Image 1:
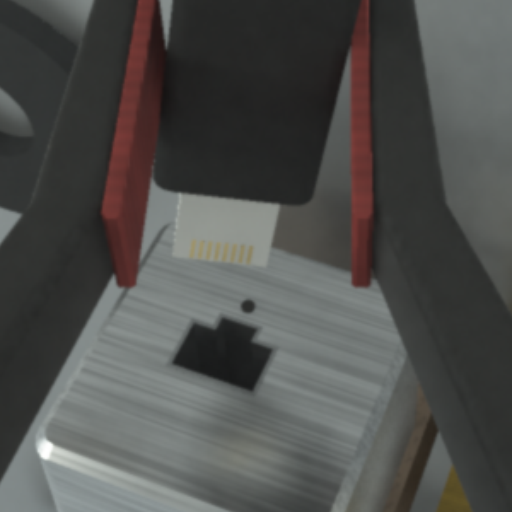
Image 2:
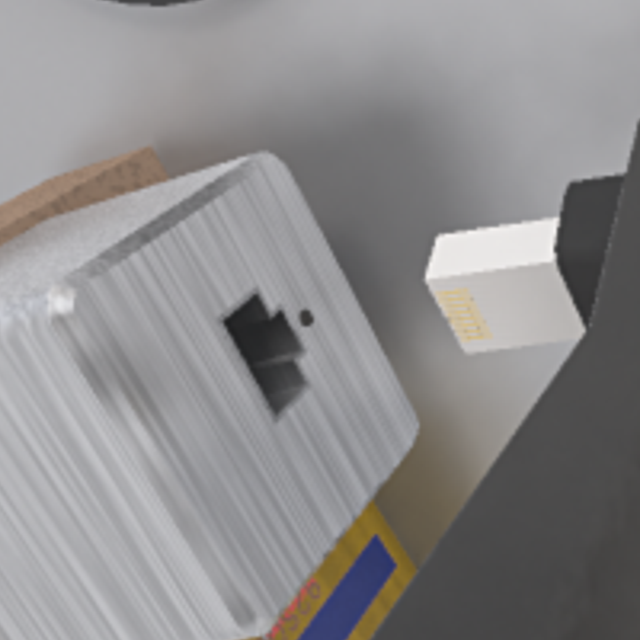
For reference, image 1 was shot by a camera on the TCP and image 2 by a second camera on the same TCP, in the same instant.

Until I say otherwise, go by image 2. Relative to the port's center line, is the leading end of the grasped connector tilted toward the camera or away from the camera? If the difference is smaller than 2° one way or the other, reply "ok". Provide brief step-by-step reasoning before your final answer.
If it were straight, the grasped connector would be seen about 60° from end-on
It's seen about 67° from end-on
Its rear end leans 67 - 60 = 7° away from the camera, so its leading end points toward the camera
=> toward
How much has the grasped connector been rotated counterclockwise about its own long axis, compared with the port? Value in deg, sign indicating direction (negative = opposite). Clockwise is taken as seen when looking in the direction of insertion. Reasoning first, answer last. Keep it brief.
Across its leading end, its midline runs from (429, 257) to (470, 331)
Matched to the port, that would run from (434, 246) to (465, 343)
So it's rolled about 21° counterclockwise
=> 21
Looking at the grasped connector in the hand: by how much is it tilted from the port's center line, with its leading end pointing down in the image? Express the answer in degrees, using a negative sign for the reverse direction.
-7
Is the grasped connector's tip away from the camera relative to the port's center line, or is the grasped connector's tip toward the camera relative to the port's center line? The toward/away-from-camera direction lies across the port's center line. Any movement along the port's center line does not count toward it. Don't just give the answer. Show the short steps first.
Image 2: leading end at (450, 295), port at (265, 354)
Image 1: leading end at (221, 241), port at (222, 356)
Let g be the gap along the axis, d the offset away from image 2's camera, and s the offset downward in image 2
s ≈ -0.9 mm
In image 2 it looks 18.9 mm out along the axis: 0.79 g + 0.61 d = 18.9
In image 1 it looks 1.5 mm across the axis (right is positive): 0.76 d + 0.65 s = 1.5
Solving: g = 21.8 mm, d = 2.7 mm
=> away
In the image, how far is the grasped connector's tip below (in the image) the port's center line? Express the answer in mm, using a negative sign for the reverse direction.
-0.9
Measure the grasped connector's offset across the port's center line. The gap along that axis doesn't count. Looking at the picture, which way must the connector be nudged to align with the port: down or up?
Down
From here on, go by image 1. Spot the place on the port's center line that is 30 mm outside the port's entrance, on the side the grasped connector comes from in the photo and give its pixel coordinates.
(205, 217)
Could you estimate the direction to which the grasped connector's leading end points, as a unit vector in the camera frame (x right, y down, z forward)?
[-0.17, 0.73, 0.66]
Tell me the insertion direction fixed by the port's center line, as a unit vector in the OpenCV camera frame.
[0.00, 0.72, 0.69]
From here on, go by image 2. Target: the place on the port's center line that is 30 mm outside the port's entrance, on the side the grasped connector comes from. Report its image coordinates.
(507, 288)
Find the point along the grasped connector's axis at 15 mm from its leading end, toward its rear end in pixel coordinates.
(585, 276)
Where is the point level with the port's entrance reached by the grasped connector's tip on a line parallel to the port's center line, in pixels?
(279, 342)
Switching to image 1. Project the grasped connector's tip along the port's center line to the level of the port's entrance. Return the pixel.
(231, 339)
